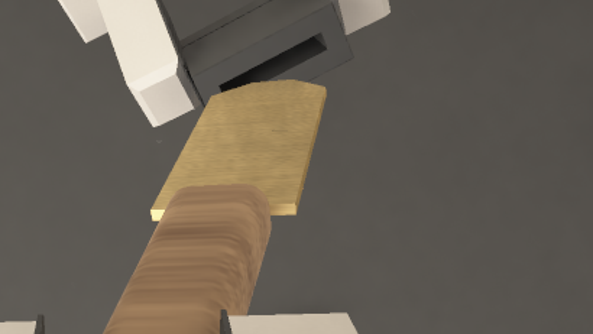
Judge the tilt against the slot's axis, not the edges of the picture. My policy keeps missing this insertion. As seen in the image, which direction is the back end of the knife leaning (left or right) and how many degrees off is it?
Left, 15 degrees

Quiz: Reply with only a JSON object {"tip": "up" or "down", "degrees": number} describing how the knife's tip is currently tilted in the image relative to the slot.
{"tip": "up", "degrees": 8}

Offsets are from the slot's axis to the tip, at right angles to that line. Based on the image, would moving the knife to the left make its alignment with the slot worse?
Yes

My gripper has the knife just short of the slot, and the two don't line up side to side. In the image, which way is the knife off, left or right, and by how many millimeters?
Left, 3.0 mm

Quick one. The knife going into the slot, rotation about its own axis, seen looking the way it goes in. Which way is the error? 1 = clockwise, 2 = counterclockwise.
1

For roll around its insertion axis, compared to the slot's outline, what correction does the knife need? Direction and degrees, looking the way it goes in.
Counterclockwise 19°

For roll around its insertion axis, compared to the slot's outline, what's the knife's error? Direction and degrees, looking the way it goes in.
Clockwise 19°
